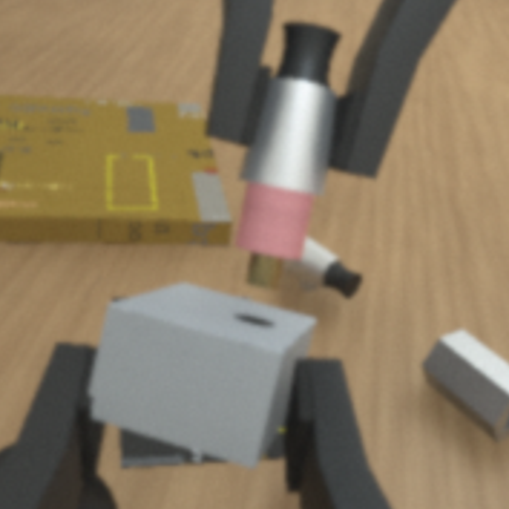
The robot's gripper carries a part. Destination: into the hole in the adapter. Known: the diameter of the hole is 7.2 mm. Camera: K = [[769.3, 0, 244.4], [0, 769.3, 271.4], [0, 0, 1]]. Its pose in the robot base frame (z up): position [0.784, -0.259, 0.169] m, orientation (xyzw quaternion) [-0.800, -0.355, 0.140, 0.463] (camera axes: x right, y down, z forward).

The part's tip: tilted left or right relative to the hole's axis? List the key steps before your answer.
Tip at (261, 286)
30 mm back along its center line: (291, 132)
If it were straight, that would be at (298, 133)
The difference has a component of 6.5 px left
At about 5.26 px/mm, that's 6.5 / 5.26 = 1.2 mm
Its rear end leans asin(1.2 / 30) = 2° that way, so its tip points right
Answer: Right
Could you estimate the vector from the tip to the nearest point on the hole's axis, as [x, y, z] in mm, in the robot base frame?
[7.1, -8.6, 5.3]
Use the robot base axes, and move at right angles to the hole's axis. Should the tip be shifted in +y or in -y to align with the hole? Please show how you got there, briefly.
Move right ≈ 0.2 mm, along [0.81, 0.59, -0.08]
Move away from the camera ≈ -12.4 mm, along [-0.56, 0.71, -0.43]
y: 0.2 × 0.59 + -12.4 × 0.71 = -8.7 mm
Answer: -y
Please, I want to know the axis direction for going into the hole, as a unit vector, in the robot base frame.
[0.19, -0.39, -0.90]
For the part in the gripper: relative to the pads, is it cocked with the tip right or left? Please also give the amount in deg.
3° right
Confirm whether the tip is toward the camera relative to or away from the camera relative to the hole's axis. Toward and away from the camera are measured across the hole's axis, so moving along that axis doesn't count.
Away
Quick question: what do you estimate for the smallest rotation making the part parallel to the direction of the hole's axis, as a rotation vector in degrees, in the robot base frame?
[0, 2, -1]
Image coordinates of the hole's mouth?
(254, 320)
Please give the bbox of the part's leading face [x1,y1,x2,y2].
[244, 282, 278, 290]
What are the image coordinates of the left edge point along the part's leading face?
(244, 282)
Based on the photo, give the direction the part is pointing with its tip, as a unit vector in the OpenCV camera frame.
[-0.19, 0.98, 0.10]
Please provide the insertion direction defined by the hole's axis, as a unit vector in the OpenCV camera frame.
[-0.23, 0.97, 0.12]
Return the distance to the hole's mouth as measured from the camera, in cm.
13.8 cm
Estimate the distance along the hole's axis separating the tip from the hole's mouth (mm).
4.6
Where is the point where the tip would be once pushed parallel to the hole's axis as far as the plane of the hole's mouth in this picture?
(255, 309)
